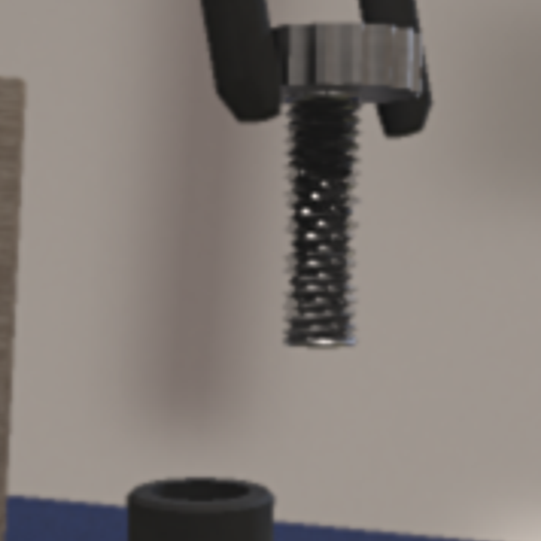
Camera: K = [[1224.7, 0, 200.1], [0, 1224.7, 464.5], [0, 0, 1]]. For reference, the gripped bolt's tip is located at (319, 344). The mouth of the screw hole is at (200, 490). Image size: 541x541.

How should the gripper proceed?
Shift the gripped bolt 8.7 mm to the left and 10.4 mm toward the viewer. Then push it straight in.
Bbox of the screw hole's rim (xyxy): [150, 480, 250, 500]
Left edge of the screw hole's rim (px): (150, 490)
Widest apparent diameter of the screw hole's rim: 100 px
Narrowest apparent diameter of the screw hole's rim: 20 px
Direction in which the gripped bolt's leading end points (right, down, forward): [0.00, 0.98, 0.18]
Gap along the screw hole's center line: 9.5 mm
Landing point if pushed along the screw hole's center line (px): (317, 465)
